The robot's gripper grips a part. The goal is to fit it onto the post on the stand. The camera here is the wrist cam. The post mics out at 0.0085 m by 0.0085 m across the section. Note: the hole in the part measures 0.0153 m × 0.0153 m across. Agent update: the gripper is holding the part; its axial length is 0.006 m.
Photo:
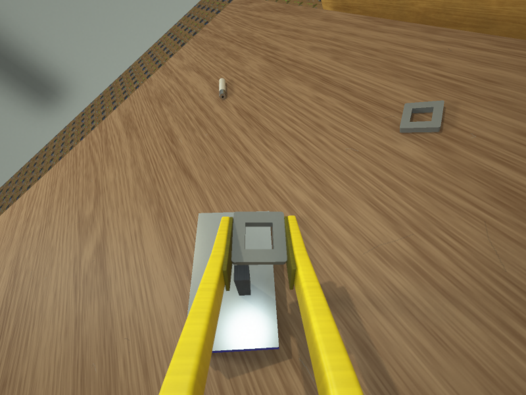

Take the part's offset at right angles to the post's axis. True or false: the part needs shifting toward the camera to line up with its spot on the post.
True
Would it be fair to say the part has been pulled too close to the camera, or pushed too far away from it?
pushed
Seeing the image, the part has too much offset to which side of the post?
The right
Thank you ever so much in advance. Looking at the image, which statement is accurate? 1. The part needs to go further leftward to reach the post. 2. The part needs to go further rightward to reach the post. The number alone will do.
1
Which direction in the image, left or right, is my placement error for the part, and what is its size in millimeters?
Right, 11.0 mm
